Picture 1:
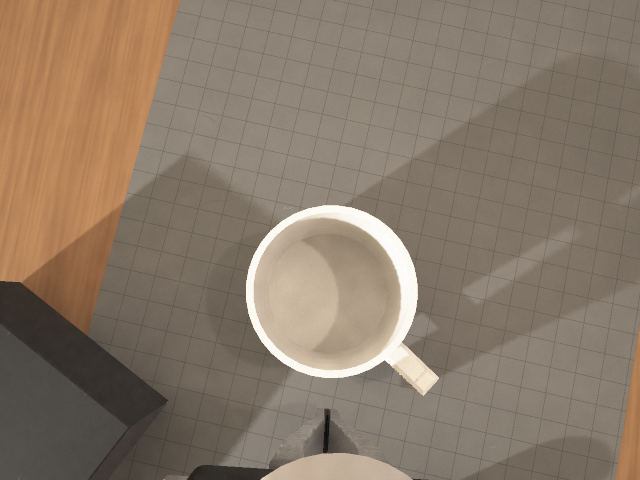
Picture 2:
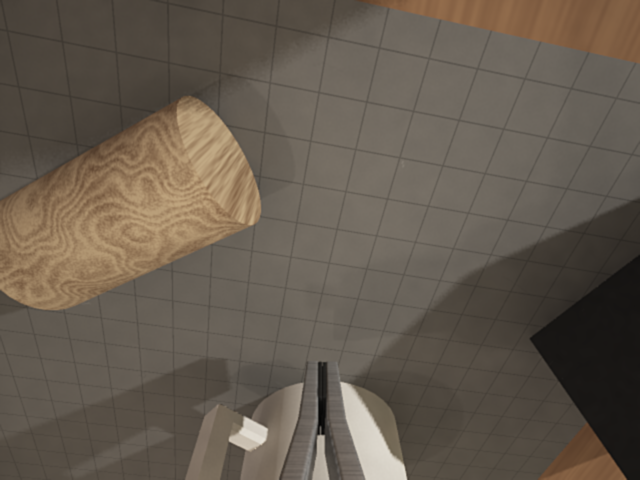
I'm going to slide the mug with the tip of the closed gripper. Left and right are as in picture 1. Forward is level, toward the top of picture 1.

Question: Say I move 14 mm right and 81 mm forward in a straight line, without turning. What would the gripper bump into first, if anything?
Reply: The mug
